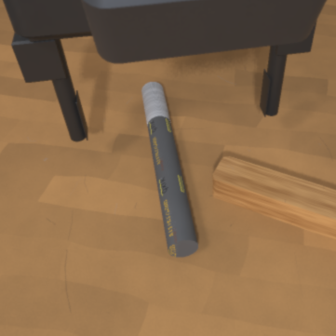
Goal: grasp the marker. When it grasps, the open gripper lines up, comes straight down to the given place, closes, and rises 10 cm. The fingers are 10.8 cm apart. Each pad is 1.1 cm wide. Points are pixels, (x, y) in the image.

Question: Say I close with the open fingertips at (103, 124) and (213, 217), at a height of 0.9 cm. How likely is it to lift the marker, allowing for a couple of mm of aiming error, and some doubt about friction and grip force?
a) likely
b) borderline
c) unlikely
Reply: b
